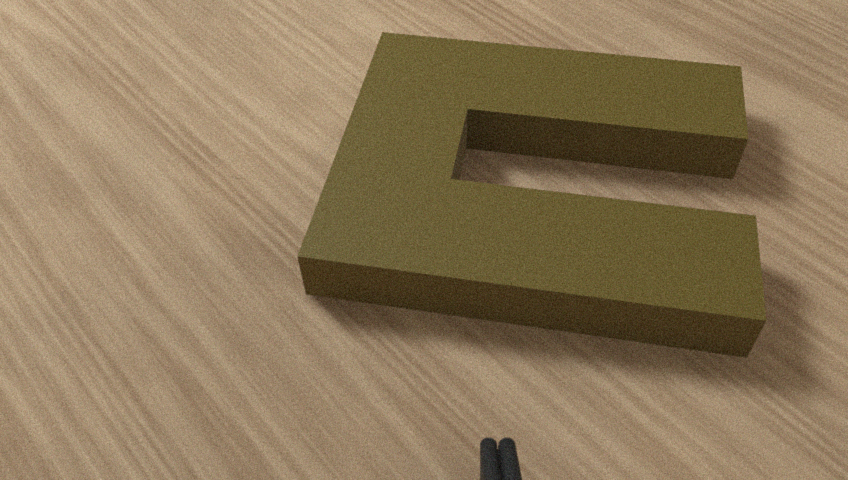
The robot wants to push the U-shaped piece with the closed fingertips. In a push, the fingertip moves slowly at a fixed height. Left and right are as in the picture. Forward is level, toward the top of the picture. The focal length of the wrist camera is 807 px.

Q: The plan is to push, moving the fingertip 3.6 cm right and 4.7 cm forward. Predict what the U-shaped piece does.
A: It slides, and turns counterclockwise by about 15° (seen from above).

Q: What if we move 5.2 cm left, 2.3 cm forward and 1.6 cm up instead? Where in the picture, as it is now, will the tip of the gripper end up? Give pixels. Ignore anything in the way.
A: (229, 325)

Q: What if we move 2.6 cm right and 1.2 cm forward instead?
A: (622, 410)
